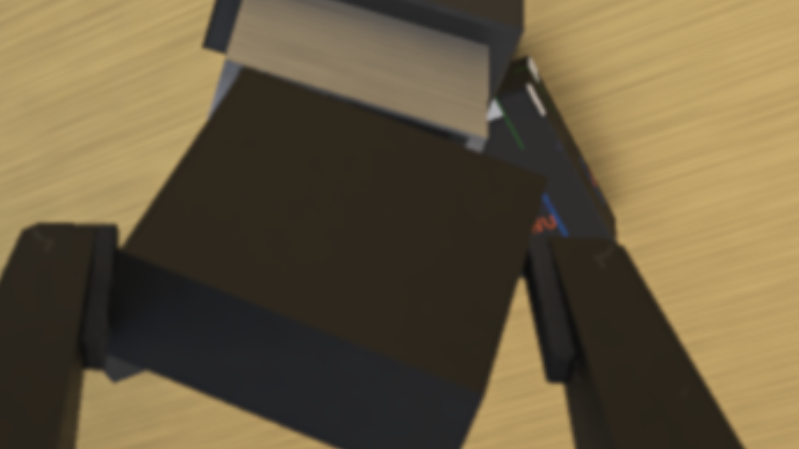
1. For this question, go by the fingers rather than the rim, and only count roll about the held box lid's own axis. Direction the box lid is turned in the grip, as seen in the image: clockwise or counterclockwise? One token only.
clockwise
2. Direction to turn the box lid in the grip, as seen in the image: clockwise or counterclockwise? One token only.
counterclockwise
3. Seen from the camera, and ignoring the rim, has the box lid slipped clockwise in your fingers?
Yes
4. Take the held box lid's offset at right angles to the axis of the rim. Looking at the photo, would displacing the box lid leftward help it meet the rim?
Yes
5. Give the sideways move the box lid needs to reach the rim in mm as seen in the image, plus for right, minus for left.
-4 mm
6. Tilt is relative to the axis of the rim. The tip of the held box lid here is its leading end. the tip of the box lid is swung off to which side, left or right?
right
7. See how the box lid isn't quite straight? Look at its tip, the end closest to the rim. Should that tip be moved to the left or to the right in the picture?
Left
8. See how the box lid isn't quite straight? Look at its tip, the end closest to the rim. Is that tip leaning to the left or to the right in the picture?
Right
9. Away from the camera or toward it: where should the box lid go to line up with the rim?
Away from it
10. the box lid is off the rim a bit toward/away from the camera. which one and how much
toward, 1 mm
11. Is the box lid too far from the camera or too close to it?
Too close to the camera, by 1 mm.
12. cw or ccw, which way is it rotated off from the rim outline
ccw
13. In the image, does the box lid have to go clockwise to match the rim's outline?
Yes.
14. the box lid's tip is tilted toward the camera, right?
no
